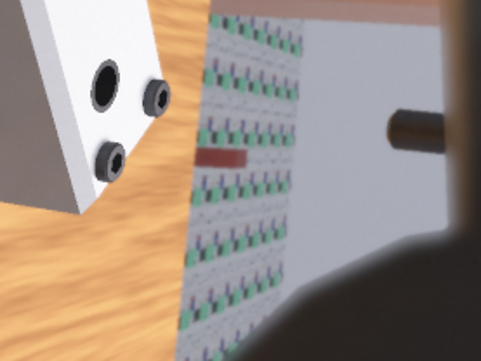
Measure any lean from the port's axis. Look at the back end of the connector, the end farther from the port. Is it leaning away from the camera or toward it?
Toward it

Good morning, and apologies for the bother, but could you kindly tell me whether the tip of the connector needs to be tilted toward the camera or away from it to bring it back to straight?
Toward
